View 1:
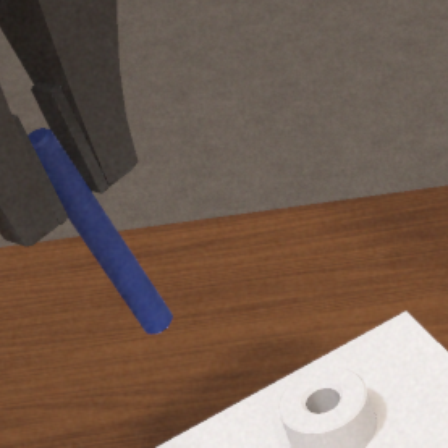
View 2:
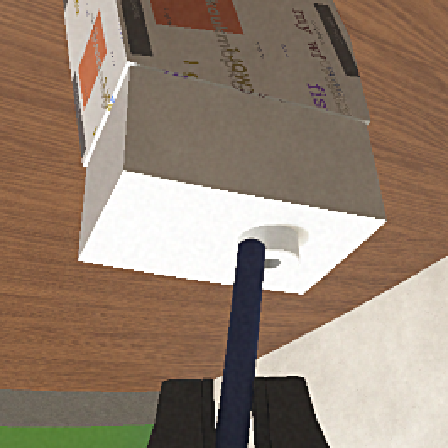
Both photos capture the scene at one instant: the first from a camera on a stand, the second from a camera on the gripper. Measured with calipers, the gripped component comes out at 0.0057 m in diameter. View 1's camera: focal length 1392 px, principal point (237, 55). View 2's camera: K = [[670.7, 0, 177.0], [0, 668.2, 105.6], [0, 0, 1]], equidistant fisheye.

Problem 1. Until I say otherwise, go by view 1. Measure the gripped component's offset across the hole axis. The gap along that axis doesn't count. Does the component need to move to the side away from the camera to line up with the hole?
No

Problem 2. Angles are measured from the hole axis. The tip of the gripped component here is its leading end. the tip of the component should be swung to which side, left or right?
left

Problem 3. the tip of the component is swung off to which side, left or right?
right

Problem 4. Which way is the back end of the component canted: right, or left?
It's canted left.

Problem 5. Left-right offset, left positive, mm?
21.6 mm
